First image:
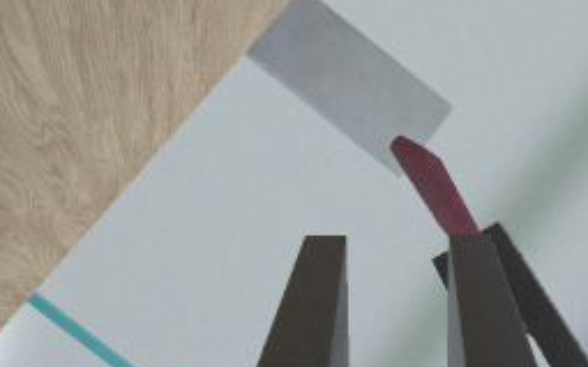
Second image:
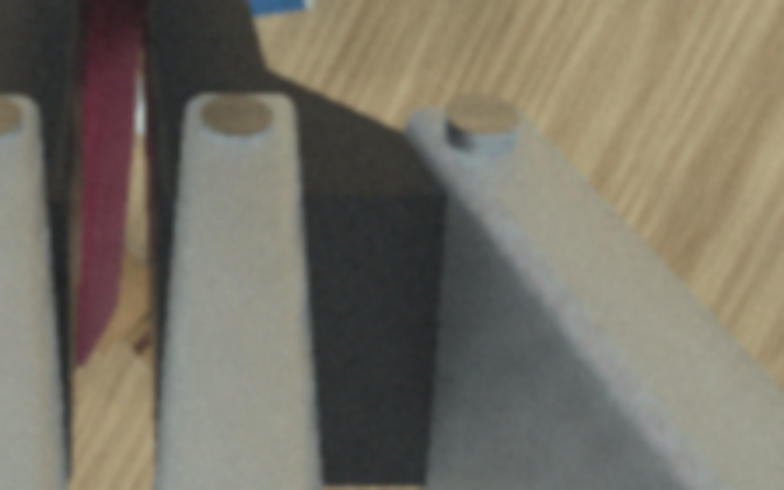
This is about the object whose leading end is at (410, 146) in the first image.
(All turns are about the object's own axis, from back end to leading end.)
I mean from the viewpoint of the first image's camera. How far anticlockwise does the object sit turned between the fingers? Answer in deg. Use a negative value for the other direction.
30
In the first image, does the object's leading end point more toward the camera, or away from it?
toward
